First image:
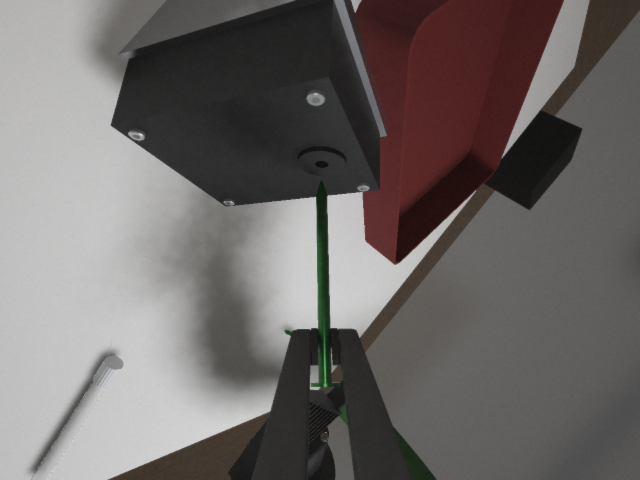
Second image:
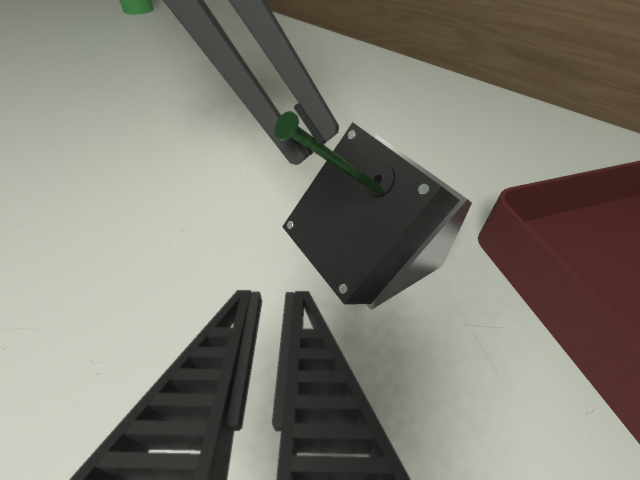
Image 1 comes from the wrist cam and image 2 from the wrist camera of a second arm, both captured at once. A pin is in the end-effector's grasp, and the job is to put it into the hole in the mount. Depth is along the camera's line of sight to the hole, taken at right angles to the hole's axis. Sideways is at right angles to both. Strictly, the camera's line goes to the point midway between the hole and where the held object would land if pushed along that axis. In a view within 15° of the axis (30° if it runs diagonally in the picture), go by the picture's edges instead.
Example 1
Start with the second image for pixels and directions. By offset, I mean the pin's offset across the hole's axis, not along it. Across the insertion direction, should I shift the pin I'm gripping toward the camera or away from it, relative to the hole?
I should shift it away from the camera.

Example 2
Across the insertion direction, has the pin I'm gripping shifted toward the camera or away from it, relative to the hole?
It has shifted toward the camera.

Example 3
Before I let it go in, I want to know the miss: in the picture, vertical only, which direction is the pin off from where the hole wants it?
Down

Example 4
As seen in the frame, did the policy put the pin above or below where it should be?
Below

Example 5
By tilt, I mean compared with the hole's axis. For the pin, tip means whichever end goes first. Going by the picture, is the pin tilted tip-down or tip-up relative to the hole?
tip-down

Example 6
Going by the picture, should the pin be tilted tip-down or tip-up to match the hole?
tip-up

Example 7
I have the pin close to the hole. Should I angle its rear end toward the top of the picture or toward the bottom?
Bottom
